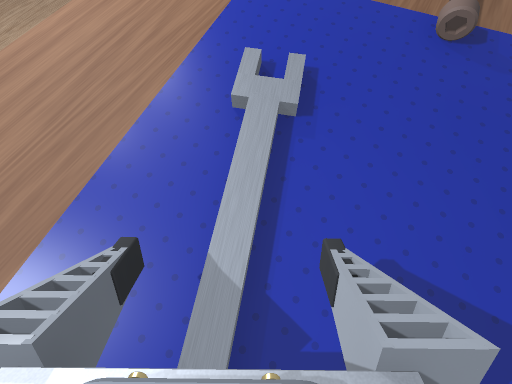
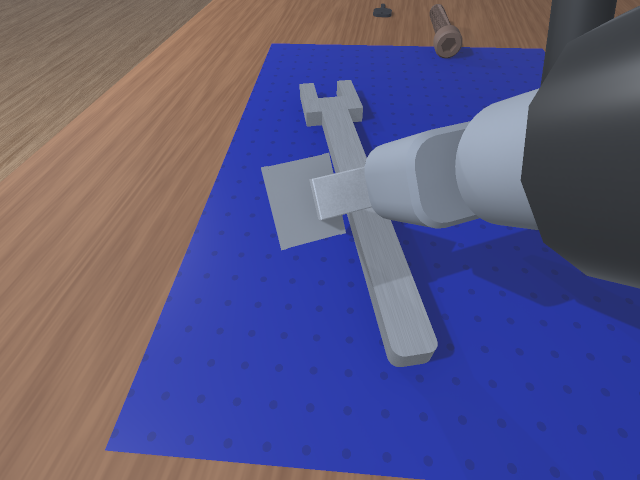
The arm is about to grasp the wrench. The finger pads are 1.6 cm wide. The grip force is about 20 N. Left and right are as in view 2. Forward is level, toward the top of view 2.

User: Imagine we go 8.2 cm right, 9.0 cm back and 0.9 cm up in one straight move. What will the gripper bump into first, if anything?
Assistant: Nothing
